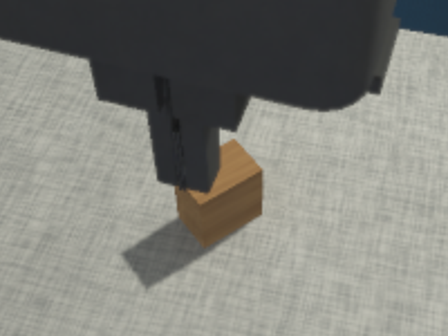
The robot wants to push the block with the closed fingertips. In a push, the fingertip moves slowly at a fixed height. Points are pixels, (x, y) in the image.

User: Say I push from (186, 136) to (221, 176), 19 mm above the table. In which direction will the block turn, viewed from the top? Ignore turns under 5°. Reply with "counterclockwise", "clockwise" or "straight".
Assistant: clockwise
